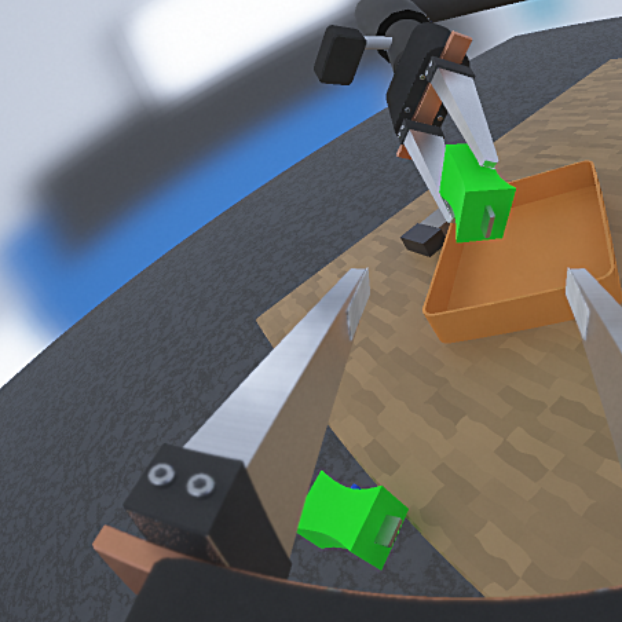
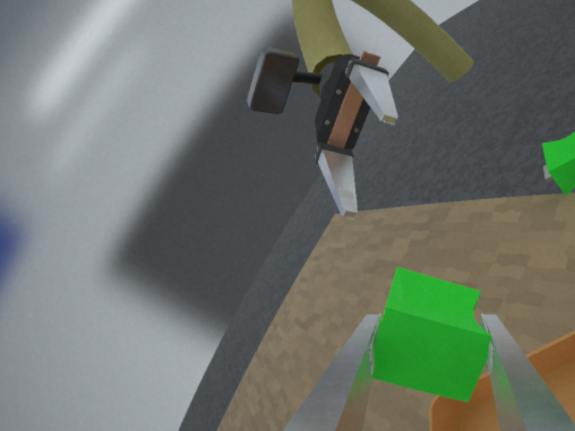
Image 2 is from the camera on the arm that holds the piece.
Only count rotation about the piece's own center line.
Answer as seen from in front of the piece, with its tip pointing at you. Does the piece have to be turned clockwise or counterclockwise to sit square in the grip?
Clockwise
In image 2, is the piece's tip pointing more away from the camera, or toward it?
Away
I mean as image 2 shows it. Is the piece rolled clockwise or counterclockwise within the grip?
Clockwise
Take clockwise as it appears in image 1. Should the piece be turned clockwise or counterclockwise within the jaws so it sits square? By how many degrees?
Clockwise, 17°
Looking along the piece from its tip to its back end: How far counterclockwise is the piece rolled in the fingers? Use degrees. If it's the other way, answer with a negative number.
17
